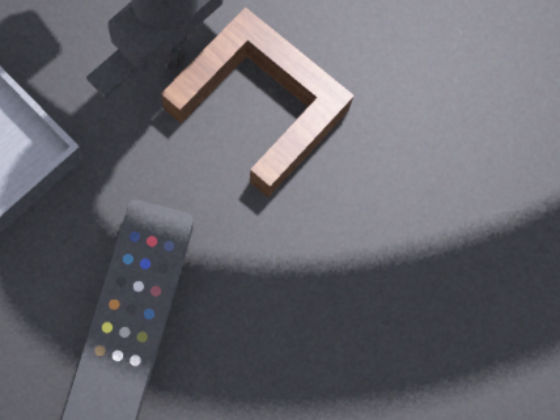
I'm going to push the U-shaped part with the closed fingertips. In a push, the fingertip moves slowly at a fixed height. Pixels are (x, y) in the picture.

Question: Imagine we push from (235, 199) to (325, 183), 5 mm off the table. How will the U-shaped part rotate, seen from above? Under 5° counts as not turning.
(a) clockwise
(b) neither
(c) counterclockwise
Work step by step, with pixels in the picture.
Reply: In the picture, it goes mostly right.
The center of mass is at (265, 92). Projected to the push's height, it's at (265, 97).
The push's line passes below the center of mass.
Pushing right, below the center of mass, turns it counterclockwise.
Answer: c
